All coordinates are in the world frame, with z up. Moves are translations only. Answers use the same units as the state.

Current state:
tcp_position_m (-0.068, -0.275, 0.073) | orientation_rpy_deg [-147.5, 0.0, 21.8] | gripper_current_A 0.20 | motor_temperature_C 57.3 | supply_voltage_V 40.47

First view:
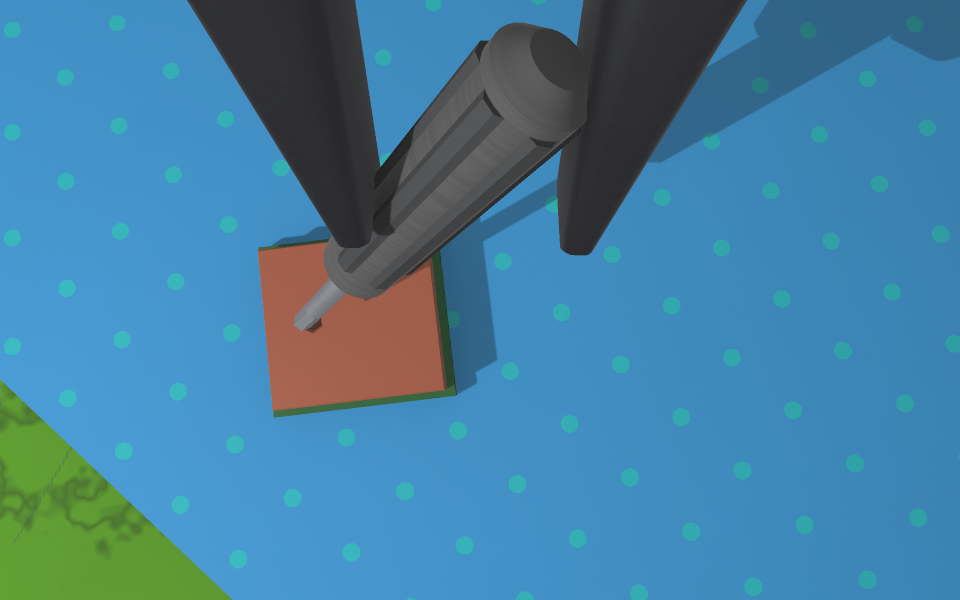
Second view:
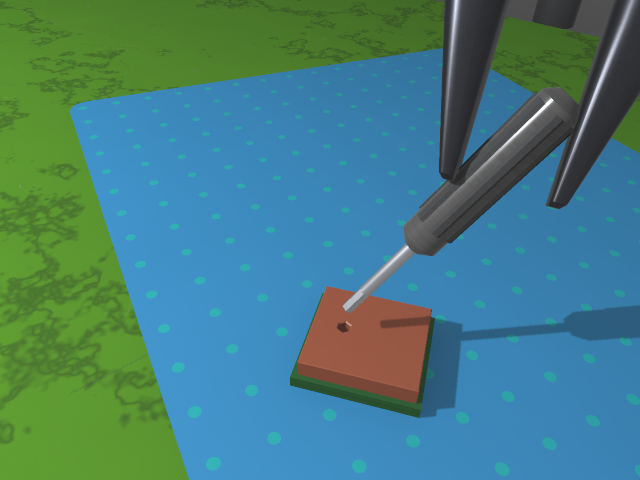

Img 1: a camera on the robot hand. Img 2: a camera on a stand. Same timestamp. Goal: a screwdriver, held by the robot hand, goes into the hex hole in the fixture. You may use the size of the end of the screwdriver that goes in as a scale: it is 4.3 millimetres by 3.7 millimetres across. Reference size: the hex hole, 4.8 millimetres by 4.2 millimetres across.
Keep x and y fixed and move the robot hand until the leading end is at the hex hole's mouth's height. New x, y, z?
(-0.068, -0.275, 0.063)
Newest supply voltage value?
40.47 V
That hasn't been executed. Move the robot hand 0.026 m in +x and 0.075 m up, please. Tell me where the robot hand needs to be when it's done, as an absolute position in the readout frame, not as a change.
(-0.042, -0.275, 0.148)
